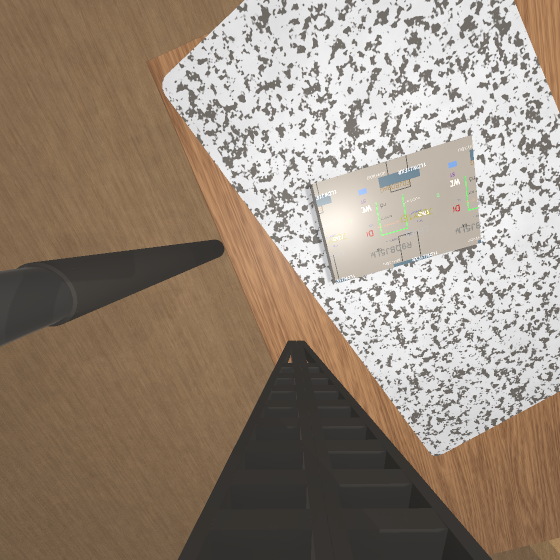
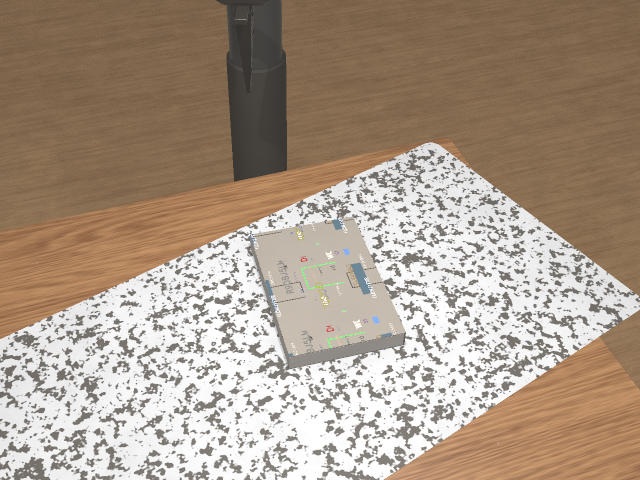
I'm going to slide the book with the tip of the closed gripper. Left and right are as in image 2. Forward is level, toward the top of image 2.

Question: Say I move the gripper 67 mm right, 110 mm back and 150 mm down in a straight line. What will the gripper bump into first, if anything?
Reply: Nothing
